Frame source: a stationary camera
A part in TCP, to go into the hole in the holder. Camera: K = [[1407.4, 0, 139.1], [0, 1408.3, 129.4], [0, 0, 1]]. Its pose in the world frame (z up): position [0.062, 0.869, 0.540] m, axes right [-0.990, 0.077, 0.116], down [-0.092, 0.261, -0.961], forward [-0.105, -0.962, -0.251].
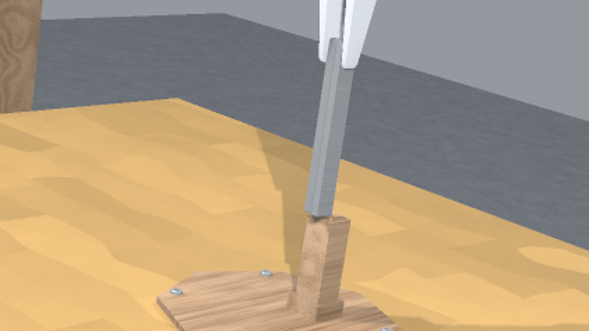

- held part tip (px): (315, 213)
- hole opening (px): (329, 216)
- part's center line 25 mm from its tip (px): (324, 156)
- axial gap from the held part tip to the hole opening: 2.0 mm
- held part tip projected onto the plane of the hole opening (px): (314, 218)
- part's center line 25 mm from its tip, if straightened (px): (324, 157)
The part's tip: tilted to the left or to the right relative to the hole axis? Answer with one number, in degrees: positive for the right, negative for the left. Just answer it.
0
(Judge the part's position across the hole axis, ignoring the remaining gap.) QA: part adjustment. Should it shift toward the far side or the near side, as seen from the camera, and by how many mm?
Far side, 6.6 mm
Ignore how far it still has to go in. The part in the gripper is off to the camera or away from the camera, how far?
To the camera, 6.6 mm.
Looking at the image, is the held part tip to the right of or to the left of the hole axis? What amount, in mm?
6.1 mm left
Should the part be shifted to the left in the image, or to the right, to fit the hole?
It should be shifted to the right.
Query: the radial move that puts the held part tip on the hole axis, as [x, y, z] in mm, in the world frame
[-7.5, -4.9, 0.0]
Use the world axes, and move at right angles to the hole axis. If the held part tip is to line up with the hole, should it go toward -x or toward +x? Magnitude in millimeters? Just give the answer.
7.5 mm -x
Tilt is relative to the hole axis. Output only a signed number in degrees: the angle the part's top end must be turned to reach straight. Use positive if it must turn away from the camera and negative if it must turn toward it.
-6
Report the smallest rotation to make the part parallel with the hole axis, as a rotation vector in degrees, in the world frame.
[-6, 1, 0]
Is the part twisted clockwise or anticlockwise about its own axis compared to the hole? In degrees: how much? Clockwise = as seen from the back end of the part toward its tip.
Unclear from this view: somewhere between 4 degrees clockwise and 24 degrees anticlockwise. I'd look again from closer, or from another side.
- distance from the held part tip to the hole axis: 8.9 mm
